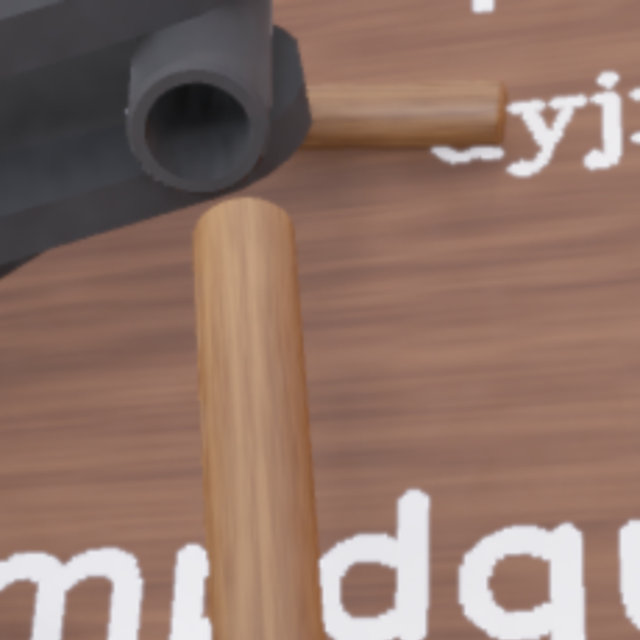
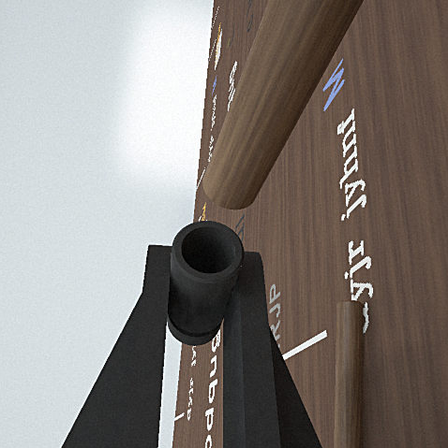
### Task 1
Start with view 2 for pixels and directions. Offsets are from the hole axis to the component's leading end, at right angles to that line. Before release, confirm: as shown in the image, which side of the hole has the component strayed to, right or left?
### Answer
Right

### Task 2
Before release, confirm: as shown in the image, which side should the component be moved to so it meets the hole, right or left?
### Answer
Left

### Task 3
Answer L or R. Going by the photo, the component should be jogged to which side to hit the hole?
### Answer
L

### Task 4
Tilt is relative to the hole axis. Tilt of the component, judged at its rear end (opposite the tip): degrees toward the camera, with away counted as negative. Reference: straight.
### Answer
-3.5°

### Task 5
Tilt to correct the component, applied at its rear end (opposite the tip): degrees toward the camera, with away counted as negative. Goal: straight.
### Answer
3.5°

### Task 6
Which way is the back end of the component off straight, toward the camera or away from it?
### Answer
Away from the camera, by 3.5°.

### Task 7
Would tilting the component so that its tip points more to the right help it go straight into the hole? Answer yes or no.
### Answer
yes

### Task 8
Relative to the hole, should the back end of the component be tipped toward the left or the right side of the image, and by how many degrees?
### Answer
Toward the left side, 8.1 degrees

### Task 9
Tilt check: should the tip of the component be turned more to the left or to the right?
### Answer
right

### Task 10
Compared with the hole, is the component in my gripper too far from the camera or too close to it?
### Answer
It's too far from the camera.

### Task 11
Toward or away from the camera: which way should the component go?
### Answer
Toward the camera
